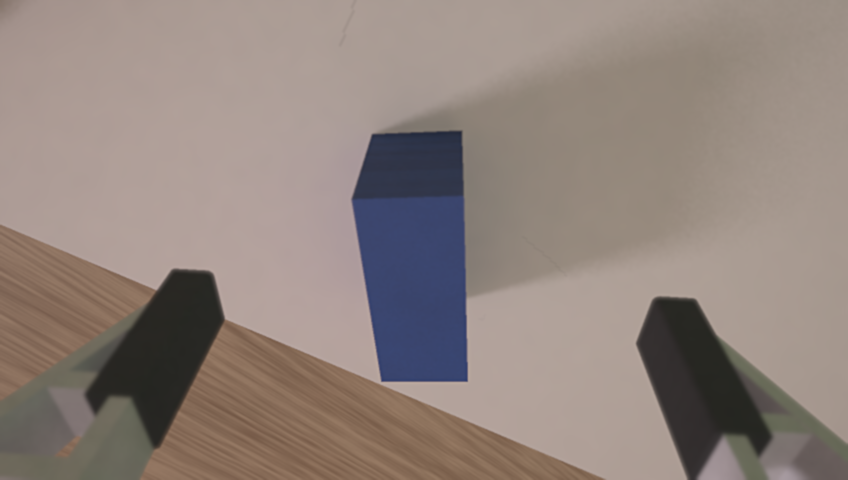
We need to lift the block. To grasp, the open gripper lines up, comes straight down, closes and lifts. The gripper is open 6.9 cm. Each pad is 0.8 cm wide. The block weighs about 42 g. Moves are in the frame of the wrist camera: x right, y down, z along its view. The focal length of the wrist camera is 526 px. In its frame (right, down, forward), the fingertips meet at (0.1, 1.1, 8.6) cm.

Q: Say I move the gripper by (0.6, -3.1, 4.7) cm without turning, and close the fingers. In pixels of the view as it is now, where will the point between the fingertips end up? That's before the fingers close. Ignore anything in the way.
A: (450, 162)

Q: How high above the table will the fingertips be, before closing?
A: 0.8 cm

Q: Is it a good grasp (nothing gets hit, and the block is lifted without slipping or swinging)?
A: Yes.

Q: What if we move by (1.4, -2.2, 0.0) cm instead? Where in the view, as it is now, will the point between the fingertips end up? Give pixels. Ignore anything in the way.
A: (517, 175)

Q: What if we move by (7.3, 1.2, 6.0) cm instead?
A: (689, 323)

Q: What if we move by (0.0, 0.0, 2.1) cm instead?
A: (428, 295)

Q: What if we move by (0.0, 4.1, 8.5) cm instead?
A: (427, 399)
